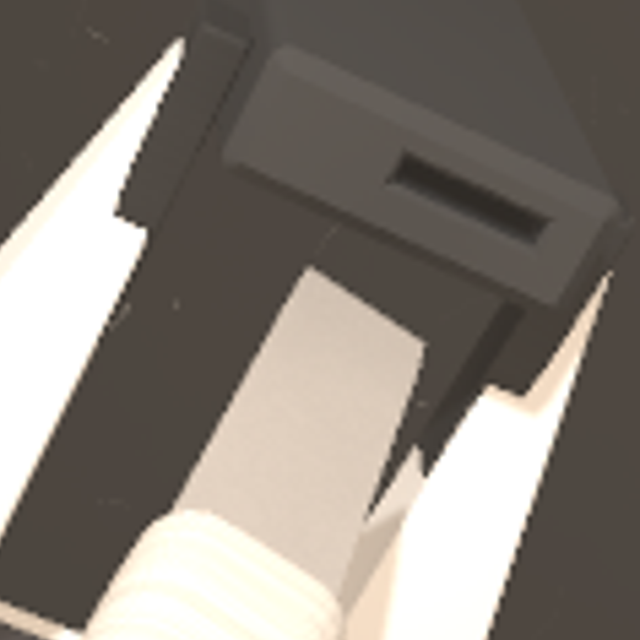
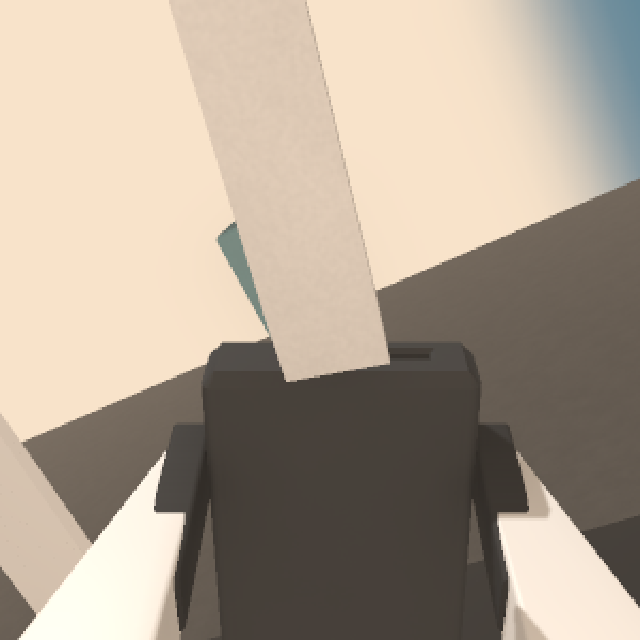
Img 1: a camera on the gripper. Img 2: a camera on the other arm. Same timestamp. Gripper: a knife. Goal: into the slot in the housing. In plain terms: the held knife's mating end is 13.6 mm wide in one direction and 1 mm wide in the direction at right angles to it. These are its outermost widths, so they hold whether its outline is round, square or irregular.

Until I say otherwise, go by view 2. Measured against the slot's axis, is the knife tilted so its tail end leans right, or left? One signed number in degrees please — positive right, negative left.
-14

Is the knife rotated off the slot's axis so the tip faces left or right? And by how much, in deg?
14 degrees right

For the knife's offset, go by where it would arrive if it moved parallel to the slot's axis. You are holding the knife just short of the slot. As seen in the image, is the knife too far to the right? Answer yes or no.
No

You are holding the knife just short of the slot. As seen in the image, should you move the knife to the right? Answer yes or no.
Yes

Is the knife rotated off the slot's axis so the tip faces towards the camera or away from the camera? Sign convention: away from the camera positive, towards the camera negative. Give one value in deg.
+1

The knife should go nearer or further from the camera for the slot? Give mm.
Further, 12.2 mm.

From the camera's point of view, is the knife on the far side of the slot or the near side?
The near side
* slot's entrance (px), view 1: [470, 204]
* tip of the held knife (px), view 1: [365, 307]
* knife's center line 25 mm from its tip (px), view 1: [327, 392]
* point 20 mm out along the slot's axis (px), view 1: [499, 285]
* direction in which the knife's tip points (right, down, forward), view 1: [0.23, -0.48, 0.85]
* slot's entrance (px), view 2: [374, 353]
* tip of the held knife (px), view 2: [337, 371]
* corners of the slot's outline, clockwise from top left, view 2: [318, 350], [429, 350], [431, 357], [318, 357]
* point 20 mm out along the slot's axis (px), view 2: [377, 207]
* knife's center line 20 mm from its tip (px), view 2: [295, 216]
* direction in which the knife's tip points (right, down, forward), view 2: [0.24, 0.84, 0.49]
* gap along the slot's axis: 0.0029 m
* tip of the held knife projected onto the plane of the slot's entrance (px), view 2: [338, 393]
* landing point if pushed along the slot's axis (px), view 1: [362, 296]
